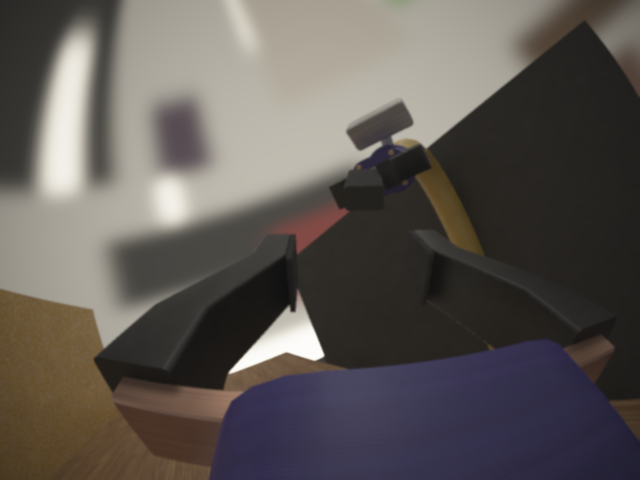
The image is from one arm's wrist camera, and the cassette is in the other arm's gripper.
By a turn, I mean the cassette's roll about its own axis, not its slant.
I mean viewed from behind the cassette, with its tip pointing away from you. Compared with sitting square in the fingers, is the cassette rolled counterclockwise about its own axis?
yes
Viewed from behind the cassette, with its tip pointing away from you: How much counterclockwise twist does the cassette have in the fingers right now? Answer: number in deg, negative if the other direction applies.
25
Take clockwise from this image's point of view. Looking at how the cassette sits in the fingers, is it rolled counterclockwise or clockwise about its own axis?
clockwise
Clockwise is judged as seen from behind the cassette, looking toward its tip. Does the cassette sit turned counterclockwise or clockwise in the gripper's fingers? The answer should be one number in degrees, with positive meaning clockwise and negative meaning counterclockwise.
-25
